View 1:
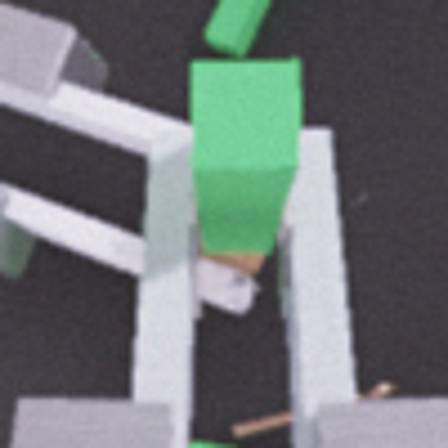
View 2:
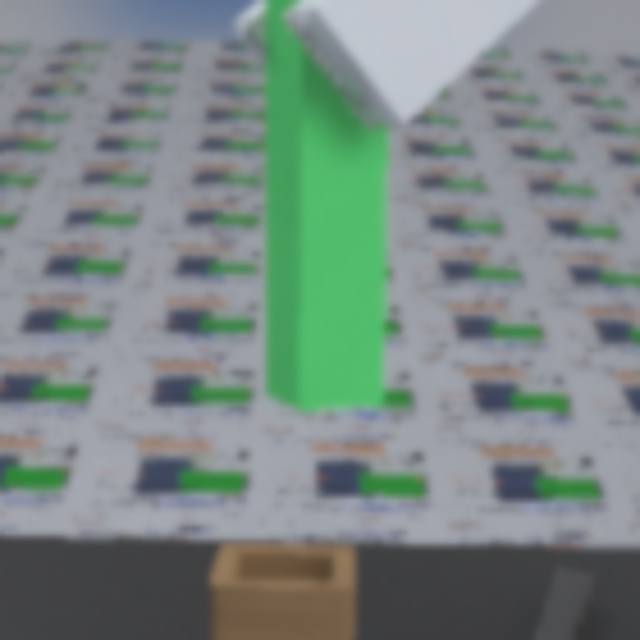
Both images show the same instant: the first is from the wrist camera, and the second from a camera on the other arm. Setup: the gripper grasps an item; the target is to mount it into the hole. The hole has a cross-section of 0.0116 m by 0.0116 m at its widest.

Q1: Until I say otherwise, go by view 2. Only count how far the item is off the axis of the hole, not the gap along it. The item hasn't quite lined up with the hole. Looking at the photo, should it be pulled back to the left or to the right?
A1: It should be pulled back to the left.

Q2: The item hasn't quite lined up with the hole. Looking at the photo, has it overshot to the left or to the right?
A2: It has overshot to the right.

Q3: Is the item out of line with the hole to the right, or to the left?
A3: right

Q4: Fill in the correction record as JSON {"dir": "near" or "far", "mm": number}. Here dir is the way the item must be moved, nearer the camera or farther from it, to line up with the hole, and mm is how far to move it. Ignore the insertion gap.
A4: {"dir": "near", "mm": 1.8}

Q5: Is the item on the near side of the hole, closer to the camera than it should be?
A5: No
